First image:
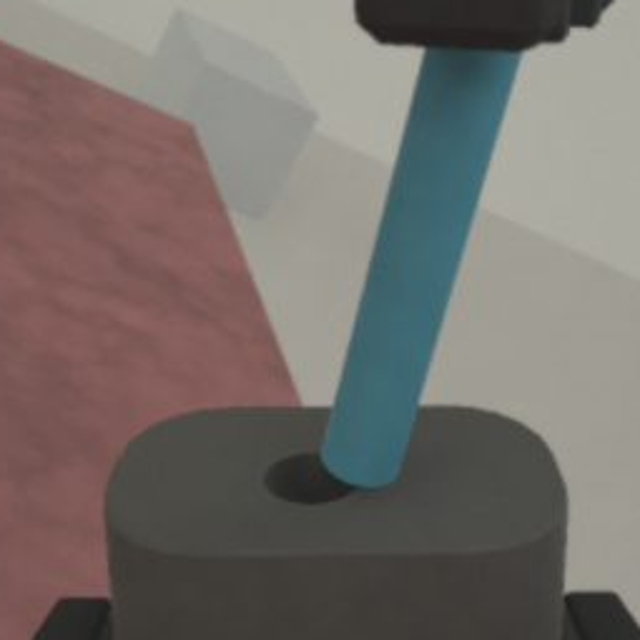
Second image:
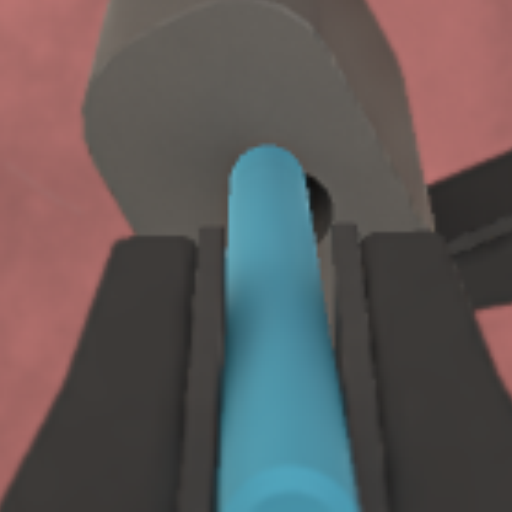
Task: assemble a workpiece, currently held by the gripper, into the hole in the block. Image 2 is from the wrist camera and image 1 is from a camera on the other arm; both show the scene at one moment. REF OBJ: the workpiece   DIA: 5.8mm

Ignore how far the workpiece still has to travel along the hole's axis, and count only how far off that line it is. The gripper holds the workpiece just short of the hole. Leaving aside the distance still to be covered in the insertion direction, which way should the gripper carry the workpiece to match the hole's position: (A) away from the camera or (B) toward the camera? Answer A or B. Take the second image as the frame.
A
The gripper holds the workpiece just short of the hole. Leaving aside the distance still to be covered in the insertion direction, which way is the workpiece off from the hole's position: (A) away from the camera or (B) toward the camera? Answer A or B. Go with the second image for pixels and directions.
B
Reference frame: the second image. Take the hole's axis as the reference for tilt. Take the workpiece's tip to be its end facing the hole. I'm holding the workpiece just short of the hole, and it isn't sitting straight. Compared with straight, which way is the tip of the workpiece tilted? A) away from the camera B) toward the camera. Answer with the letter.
A
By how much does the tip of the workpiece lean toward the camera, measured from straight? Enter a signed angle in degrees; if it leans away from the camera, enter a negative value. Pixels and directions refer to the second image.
-15°
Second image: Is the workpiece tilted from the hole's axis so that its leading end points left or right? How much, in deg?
left, 1 degree
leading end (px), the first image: (358, 467)
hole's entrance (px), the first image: (312, 477)
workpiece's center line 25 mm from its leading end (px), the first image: (444, 153)
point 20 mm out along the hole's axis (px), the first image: (307, 214)
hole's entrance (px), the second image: (288, 212)
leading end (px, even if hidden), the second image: (267, 182)
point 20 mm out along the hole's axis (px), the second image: (293, 372)
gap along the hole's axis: 1 mm
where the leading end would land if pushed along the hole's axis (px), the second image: (267, 177)
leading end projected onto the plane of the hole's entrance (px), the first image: (358, 476)
